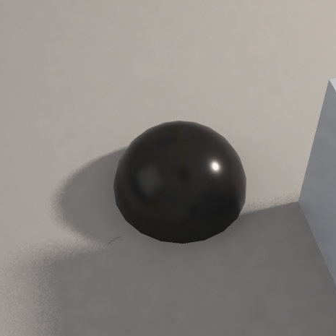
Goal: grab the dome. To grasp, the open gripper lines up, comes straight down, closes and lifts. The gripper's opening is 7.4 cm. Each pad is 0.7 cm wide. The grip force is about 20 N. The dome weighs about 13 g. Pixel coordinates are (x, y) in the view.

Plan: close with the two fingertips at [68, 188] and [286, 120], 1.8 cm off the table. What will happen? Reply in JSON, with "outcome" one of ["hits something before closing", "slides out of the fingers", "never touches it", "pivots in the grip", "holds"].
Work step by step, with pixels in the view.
Way in: clear.
The fingers overlap it by 0.4 cm from their tips.
They meet a corner or a slope.
That's too steep for friction to hold.
Answer: {"outcome": "slides out of the fingers"}
